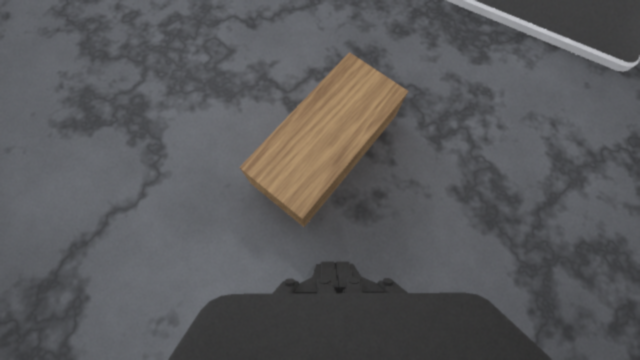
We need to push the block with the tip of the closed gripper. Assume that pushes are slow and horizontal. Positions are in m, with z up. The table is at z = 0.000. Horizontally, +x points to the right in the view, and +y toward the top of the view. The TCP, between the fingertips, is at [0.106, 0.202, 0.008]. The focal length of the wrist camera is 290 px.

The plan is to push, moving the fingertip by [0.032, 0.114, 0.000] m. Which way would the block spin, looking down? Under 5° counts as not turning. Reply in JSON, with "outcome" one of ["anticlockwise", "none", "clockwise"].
{"outcome": "anticlockwise"}
